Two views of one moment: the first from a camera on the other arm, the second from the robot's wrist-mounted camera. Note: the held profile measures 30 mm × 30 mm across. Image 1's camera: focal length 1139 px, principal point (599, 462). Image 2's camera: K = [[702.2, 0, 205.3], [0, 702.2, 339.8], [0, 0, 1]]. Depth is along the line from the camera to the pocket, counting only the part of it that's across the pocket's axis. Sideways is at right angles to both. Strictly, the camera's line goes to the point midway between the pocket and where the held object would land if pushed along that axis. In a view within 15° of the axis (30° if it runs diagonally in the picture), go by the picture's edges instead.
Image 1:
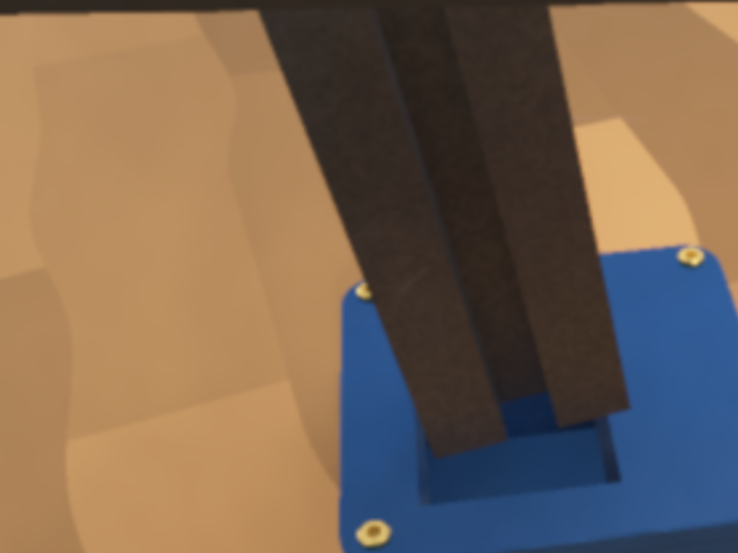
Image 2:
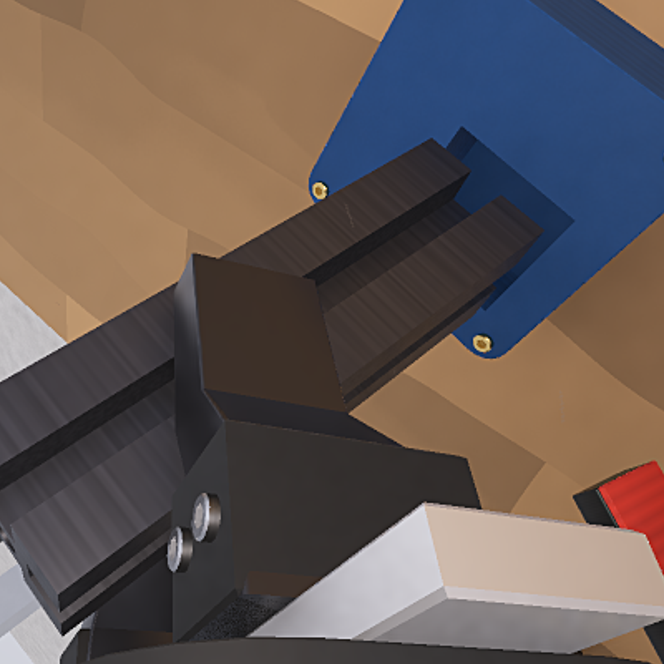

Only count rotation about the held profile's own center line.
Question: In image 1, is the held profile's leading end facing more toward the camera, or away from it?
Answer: away

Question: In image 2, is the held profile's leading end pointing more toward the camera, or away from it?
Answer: away

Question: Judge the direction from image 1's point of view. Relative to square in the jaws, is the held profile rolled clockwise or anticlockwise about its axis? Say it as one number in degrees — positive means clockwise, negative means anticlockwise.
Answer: -2
